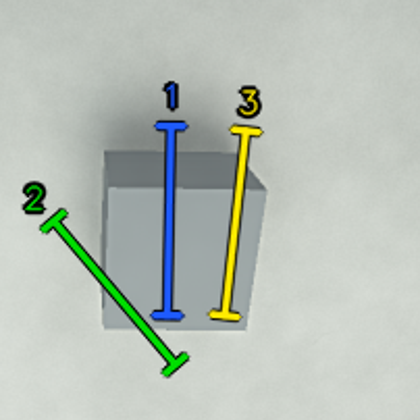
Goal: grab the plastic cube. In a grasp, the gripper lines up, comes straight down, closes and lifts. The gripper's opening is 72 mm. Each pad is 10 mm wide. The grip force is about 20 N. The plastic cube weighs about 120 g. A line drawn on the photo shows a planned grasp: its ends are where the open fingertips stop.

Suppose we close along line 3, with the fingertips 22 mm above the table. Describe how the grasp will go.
It's held firmly, and lifts cleanly.
